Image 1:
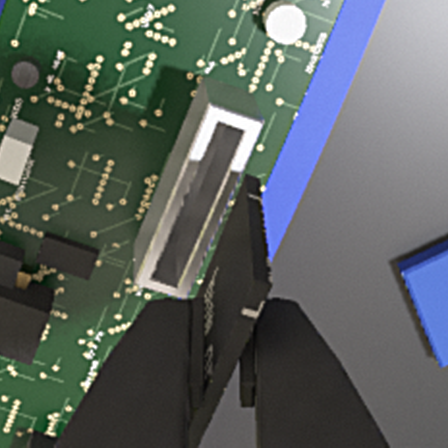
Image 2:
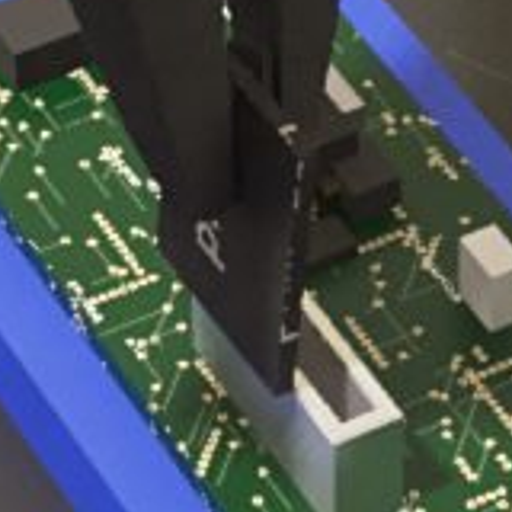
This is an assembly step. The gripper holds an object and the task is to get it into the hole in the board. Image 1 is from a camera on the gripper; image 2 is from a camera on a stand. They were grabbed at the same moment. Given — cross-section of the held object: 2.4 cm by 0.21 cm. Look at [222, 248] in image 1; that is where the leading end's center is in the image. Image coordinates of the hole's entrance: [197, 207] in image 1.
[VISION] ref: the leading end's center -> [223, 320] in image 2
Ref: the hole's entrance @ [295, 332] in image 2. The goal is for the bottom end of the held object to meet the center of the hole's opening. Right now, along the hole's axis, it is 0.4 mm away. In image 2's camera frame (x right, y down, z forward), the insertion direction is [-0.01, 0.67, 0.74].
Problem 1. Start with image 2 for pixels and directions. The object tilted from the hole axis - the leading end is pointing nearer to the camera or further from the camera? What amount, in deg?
Nearer, 2°
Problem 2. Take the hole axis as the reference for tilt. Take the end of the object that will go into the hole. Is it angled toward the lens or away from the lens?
Toward the lens
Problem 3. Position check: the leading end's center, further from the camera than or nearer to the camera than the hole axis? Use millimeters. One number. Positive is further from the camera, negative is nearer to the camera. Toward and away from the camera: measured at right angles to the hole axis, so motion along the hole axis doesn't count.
+2
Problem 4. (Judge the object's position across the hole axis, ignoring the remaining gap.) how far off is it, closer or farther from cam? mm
farther, 2 mm
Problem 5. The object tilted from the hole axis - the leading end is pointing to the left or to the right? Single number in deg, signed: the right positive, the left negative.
-5
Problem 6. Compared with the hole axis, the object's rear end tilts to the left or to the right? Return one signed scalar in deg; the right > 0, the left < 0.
+5
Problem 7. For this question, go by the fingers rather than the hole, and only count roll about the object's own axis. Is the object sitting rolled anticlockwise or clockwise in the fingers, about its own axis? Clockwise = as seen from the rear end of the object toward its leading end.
Clockwise
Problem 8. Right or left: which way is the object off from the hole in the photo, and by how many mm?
Left, 7 mm
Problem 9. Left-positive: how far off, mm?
7 mm
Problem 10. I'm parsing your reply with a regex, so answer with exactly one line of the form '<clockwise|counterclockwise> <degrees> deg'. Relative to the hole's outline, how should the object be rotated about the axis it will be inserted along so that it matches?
clockwise 2 deg
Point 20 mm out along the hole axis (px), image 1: [206, 278]
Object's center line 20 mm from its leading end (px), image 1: [223, 318]
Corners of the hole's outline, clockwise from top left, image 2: [217, 259], [251, 246], [376, 407], [341, 421]
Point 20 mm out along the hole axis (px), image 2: [293, 189]
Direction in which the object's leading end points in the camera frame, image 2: [-0.10, 0.70, 0.71]
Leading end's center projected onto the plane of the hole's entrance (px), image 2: [223, 322]
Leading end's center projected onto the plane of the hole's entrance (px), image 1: [222, 247]
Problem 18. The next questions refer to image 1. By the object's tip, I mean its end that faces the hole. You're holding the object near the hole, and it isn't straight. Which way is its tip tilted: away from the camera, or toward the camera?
away
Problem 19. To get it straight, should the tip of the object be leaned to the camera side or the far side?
Lean it 3° to the camera side.
